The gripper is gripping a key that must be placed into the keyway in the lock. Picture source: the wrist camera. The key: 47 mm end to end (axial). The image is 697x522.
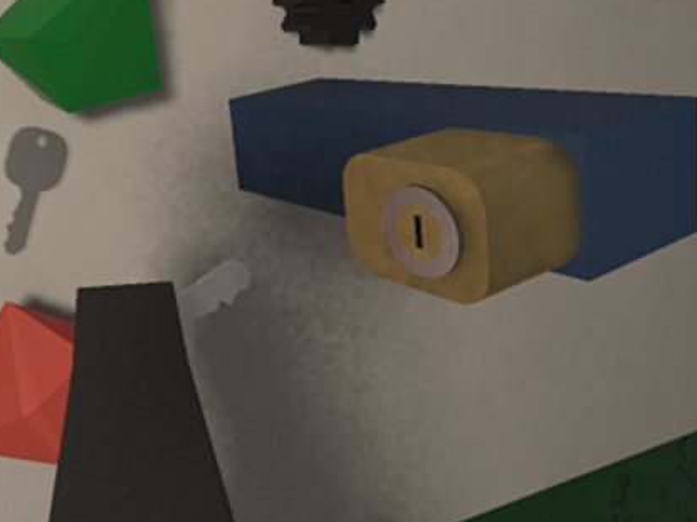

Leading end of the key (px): (246, 270)
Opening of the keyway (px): (418, 231)
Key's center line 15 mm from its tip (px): (206, 299)
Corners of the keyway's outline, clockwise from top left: (413, 214), (420, 216), (423, 249), (416, 247)
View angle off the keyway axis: 46.5°
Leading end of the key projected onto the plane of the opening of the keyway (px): (400, 216)
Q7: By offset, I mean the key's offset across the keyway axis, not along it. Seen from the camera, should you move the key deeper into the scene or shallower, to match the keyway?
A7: Shallower
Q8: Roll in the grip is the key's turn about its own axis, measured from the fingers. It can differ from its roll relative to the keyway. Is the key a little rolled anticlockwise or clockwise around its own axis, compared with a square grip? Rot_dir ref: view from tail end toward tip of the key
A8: Anticlockwise
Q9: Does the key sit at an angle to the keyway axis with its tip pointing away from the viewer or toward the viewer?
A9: Away
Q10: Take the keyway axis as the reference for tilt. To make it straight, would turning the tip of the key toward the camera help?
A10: Yes
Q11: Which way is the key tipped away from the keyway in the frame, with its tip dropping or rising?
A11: rising
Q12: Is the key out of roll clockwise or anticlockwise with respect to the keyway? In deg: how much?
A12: Anticlockwise, 17.7°
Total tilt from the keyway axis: 17.5°
